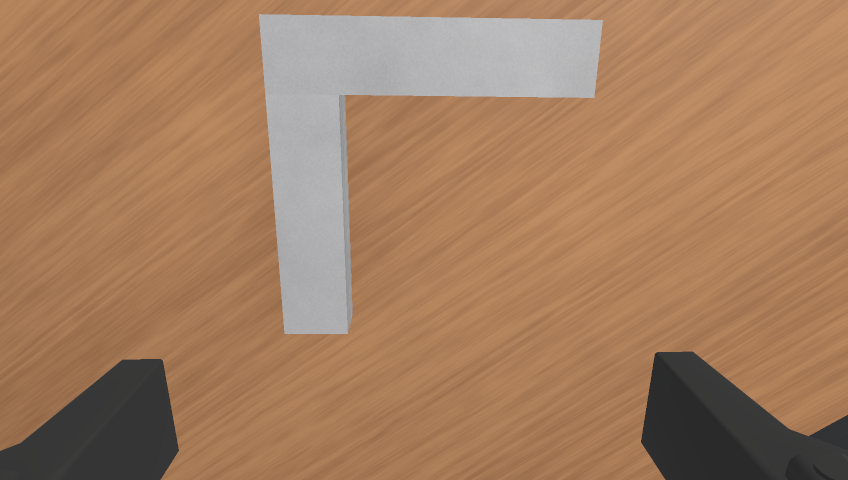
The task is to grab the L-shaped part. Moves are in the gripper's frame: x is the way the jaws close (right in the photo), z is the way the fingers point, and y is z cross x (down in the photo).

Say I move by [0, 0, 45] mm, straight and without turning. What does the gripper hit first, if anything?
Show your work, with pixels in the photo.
Path of the gripper's tip: [412, 403] to [411, 296]
Height above the table: 137 mm to 92 mm
Nothing is in the way.
Answer: Nothing

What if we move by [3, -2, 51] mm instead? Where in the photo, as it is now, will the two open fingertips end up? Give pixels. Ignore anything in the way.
[268, 282] and [572, 279]

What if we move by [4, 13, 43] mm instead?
[269, 346] and [580, 342]

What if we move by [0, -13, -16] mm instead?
[102, 398] and [712, 388]

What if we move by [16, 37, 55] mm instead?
[327, 397] and [599, 393]
